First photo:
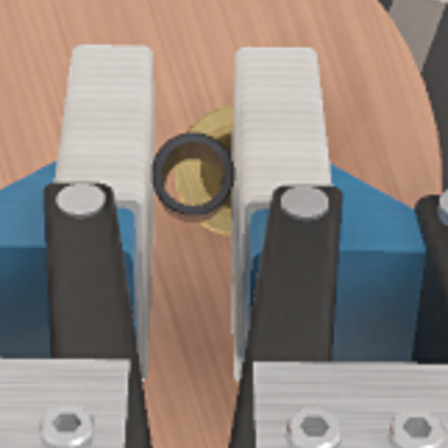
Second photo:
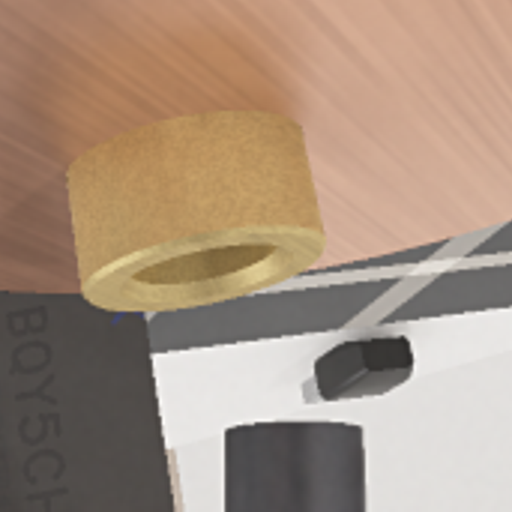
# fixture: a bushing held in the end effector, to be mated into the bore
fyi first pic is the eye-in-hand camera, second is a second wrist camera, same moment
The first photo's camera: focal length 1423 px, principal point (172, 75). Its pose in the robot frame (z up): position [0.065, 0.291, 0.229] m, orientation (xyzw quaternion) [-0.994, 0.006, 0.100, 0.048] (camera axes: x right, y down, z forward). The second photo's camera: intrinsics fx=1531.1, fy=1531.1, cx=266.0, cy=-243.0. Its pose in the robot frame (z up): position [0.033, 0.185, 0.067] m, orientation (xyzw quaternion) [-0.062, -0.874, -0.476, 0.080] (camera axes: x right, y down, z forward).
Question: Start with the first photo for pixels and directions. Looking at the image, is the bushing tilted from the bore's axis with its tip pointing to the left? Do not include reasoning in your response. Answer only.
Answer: yes
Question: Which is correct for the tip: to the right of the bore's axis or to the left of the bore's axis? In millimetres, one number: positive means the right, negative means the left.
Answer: -4.0
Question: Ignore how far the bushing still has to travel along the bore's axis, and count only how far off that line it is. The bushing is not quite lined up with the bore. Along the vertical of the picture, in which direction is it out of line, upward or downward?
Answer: Downward
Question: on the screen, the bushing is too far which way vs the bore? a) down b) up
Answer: a
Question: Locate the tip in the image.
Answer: (192, 186)
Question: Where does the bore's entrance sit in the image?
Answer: (237, 170)
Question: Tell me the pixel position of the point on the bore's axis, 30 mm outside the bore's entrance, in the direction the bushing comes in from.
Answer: (197, 162)
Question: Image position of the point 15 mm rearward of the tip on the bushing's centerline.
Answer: (193, 179)
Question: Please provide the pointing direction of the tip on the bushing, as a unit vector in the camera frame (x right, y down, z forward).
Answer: [0.01, 0.13, 0.99]
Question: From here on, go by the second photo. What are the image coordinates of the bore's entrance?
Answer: (206, 274)
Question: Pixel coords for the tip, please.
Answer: (294, 430)
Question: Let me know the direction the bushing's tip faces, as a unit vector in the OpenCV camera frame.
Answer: [-0.01, -0.86, 0.51]
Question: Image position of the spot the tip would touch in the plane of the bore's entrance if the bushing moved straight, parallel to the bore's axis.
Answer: (259, 253)
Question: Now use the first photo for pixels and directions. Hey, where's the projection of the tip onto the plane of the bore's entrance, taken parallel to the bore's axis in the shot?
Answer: (209, 188)
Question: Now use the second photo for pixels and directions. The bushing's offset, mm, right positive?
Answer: 4.0 mm
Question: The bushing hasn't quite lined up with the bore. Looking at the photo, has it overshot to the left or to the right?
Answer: It has overshot to the right.
